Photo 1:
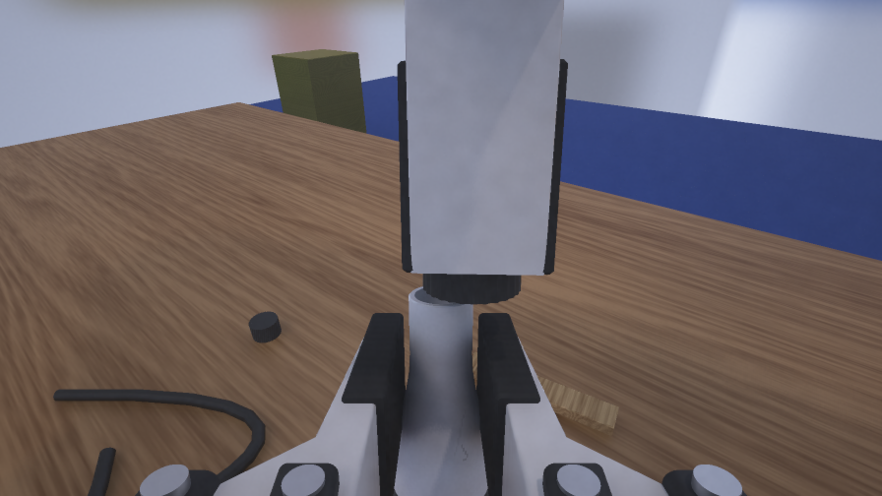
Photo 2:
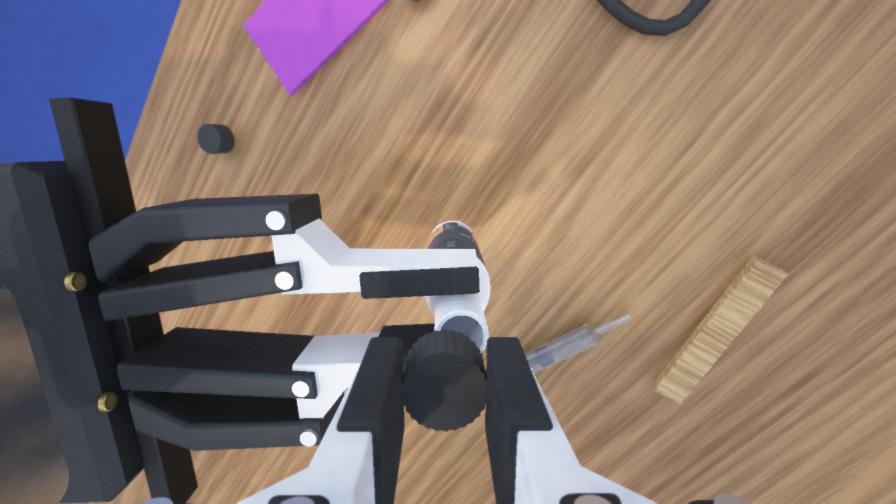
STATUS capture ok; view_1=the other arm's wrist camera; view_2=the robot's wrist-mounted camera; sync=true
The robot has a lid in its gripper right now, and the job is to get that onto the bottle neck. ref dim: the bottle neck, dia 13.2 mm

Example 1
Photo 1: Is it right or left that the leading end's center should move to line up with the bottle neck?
left
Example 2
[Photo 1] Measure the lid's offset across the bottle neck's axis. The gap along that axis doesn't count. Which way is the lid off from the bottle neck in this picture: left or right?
right
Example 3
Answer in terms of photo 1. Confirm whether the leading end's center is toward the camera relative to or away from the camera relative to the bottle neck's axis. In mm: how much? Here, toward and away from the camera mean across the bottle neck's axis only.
toward, 4 mm
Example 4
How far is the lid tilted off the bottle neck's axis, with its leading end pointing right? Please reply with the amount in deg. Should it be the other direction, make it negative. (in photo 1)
0
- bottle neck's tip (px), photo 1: (440, 294)
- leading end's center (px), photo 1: (471, 286)
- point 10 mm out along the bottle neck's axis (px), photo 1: (440, 246)
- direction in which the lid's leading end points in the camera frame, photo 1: [0.00, 0.97, 0.24]
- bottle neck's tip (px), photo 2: (461, 336)
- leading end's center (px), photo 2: (444, 365)
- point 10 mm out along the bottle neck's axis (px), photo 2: (463, 355)
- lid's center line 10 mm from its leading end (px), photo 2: (444, 388)
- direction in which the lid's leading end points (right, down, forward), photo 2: [-0.01, -0.23, 0.97]
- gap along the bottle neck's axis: 3 mm
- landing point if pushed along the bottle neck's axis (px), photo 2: (444, 359)
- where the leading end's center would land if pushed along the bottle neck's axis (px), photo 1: (471, 302)
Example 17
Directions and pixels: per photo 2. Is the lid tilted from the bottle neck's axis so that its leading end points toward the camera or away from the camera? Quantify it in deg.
0 degrees
